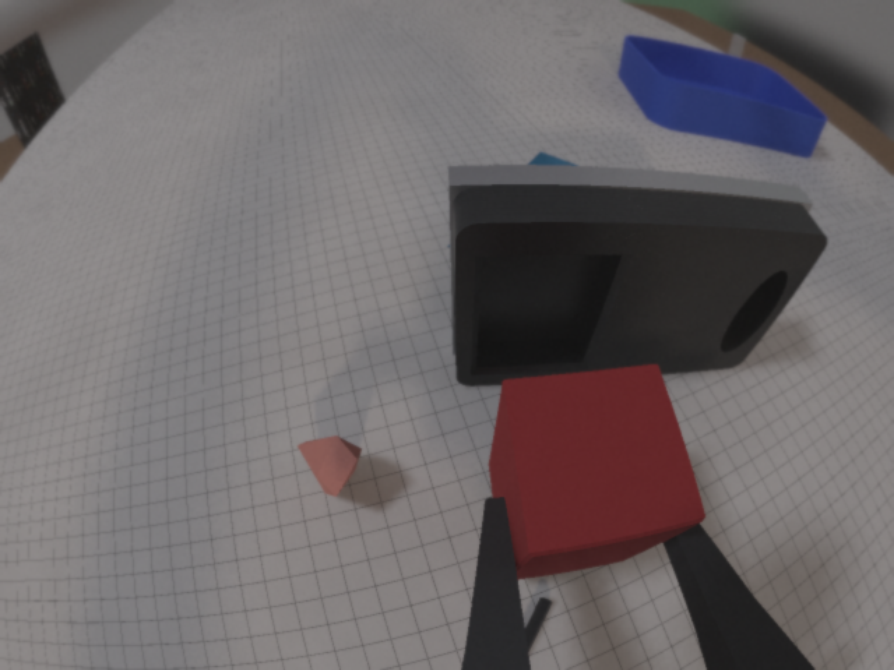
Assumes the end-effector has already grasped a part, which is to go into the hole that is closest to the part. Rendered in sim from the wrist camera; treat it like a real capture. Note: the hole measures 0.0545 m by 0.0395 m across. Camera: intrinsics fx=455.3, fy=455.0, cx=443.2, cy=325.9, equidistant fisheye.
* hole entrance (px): (542, 323)
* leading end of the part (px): (561, 420)
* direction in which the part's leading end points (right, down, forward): [-0.08, -0.79, 0.60]
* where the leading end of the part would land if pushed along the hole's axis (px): (543, 320)
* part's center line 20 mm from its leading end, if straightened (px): (572, 491)

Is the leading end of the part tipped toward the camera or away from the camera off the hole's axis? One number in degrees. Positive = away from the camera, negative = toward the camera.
-1

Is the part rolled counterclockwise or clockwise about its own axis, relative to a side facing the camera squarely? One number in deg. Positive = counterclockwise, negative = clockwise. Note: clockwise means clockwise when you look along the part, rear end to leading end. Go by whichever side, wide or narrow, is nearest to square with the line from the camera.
-16
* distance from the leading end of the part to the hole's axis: 1.3 mm
